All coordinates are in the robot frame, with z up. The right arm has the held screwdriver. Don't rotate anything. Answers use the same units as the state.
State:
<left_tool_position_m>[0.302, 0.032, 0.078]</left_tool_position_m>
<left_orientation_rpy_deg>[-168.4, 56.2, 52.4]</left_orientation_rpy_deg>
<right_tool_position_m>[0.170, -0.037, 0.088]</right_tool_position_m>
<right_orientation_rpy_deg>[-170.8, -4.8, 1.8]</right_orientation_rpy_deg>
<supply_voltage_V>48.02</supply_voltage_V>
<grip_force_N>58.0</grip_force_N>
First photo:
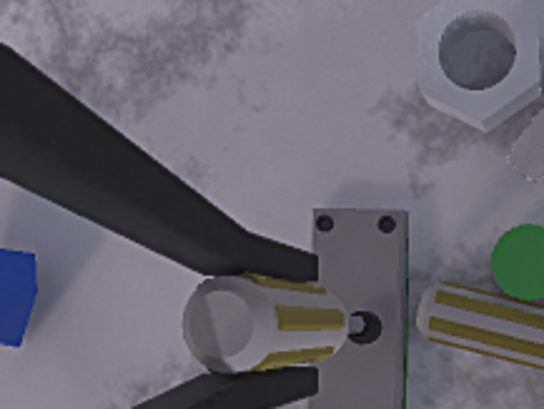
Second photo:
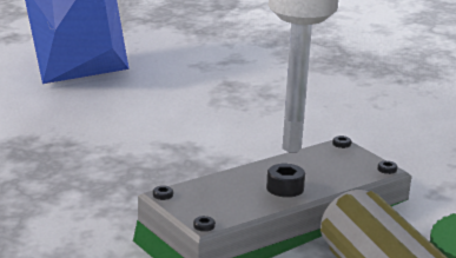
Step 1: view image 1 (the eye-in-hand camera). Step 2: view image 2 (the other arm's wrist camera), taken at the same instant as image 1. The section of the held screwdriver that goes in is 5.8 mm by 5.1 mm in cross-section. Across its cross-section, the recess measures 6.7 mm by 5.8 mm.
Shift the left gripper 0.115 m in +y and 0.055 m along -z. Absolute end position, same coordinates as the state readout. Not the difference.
[0.302, 0.147, 0.023]
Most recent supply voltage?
48.02 V
